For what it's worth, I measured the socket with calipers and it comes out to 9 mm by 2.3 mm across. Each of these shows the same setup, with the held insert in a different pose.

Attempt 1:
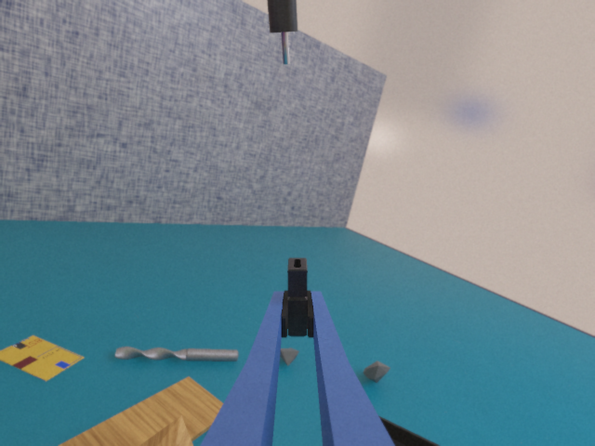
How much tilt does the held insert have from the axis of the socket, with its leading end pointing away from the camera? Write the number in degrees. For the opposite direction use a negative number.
16

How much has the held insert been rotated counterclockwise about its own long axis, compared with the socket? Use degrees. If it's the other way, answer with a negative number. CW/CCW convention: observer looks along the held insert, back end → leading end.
-1

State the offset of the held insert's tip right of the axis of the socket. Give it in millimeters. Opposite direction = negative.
-3.3

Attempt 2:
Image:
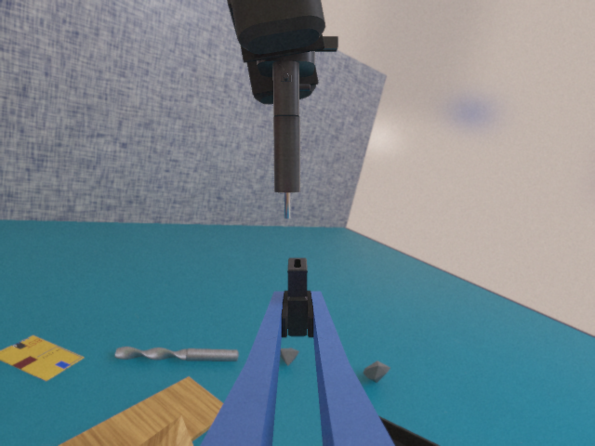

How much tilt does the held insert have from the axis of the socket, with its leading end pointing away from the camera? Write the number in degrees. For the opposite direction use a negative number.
-2

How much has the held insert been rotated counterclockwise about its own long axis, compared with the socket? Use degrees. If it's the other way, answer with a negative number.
1

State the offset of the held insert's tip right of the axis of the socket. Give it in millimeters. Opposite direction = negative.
-3.2

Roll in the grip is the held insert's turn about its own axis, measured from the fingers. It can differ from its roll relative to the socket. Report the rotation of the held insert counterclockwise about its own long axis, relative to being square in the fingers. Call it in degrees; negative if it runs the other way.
0

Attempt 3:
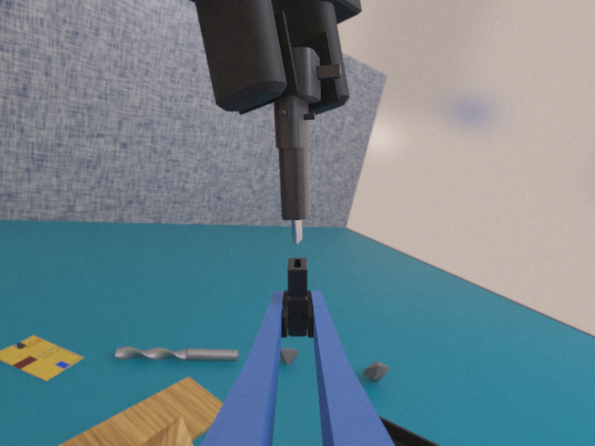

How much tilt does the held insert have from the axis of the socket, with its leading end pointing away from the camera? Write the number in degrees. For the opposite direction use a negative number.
-1

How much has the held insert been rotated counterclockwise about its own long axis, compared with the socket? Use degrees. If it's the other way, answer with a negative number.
-13

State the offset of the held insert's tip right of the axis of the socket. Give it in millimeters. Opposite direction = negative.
0.0

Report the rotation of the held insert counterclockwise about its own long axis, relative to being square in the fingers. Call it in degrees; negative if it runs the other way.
22

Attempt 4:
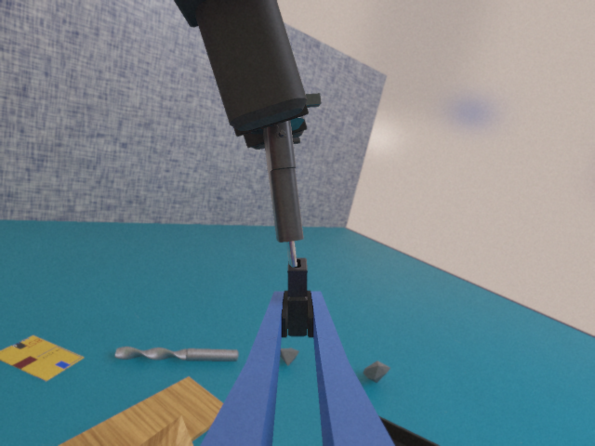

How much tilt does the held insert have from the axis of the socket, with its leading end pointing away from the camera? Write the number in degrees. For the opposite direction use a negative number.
-9

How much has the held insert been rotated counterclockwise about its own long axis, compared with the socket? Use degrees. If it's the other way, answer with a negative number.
10

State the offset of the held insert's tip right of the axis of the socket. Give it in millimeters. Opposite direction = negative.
-1.5

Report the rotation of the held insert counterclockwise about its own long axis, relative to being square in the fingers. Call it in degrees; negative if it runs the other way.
10

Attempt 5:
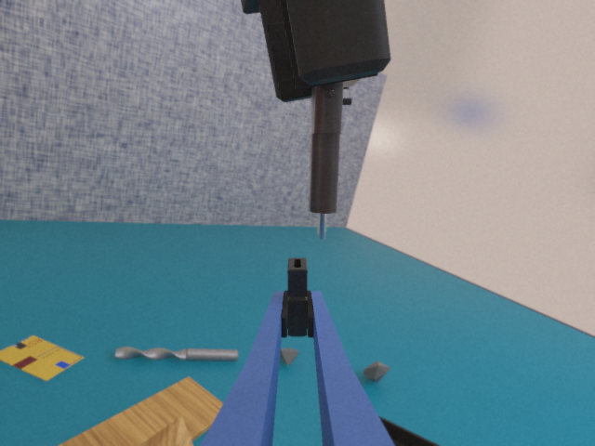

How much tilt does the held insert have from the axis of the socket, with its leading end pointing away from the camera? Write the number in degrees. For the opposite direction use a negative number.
1

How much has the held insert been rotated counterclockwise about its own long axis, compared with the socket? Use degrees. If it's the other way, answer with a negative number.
2

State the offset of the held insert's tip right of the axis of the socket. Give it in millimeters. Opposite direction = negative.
7.6

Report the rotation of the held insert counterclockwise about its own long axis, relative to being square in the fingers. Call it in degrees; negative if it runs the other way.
-11

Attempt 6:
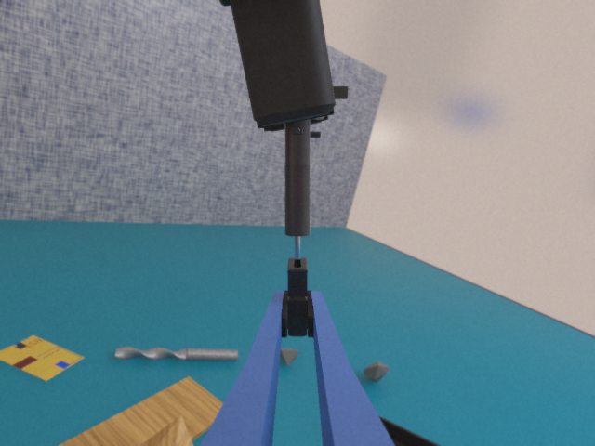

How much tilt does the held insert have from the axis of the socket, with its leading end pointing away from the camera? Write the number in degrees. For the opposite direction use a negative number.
0

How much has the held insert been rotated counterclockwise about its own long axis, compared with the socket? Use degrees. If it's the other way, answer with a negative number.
0

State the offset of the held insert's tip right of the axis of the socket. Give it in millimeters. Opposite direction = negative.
0.0

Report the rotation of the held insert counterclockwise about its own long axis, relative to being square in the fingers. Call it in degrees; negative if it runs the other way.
0

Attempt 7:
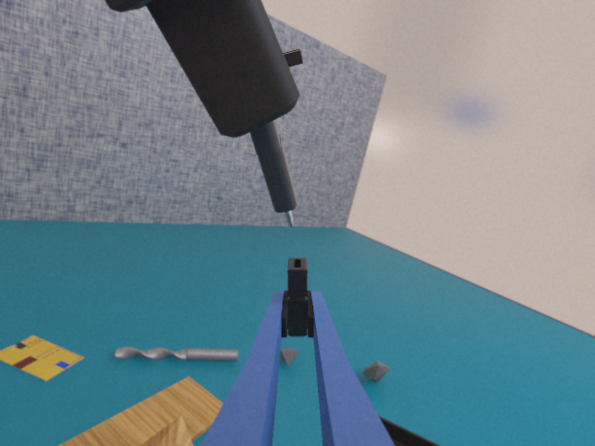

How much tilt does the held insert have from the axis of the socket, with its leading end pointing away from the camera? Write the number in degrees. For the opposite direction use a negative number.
23

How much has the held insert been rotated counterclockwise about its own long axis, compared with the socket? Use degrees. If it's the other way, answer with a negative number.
2

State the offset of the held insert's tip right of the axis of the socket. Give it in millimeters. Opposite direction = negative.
-2.3

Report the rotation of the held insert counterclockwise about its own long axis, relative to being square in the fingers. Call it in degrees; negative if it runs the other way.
-7

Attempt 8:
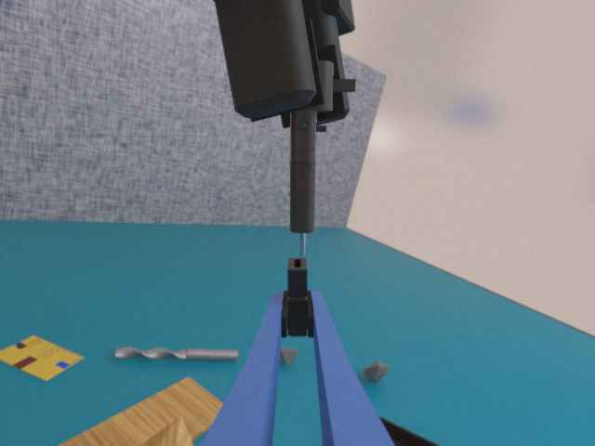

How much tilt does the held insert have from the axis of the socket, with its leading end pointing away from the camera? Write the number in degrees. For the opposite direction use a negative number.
3

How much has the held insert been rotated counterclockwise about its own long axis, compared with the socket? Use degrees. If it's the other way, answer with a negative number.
-1

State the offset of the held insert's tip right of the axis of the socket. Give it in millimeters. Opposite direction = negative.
1.6

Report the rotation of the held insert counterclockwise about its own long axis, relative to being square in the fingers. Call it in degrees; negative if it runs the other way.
21
